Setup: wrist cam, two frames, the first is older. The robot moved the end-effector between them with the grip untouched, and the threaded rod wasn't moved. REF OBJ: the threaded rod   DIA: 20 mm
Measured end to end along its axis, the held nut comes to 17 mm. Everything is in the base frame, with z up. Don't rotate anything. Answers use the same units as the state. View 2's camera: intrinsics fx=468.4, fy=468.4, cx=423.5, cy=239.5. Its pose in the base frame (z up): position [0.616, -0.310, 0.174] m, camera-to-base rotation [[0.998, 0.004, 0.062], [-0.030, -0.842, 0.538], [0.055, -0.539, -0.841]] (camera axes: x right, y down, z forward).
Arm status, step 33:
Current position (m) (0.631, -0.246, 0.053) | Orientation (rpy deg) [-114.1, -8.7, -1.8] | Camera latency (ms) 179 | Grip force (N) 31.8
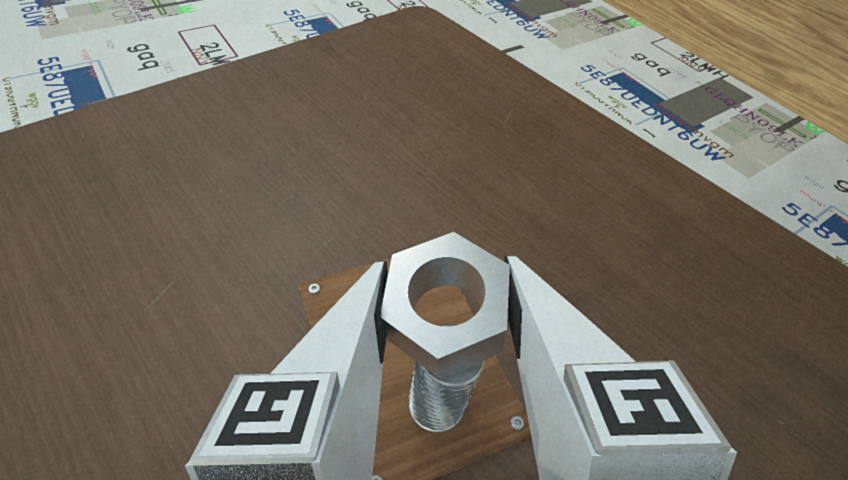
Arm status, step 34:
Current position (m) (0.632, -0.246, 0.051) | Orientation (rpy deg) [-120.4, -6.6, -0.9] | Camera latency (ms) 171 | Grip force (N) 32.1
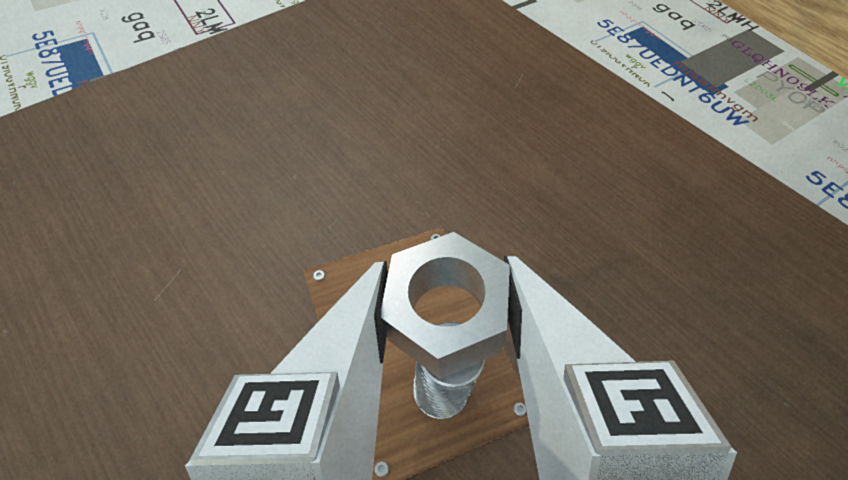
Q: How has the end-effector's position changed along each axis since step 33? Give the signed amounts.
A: (0.001, 0.000, -0.002)
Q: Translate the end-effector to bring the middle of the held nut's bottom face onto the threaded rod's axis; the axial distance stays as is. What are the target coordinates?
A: (0.633, -0.256, 0.051)
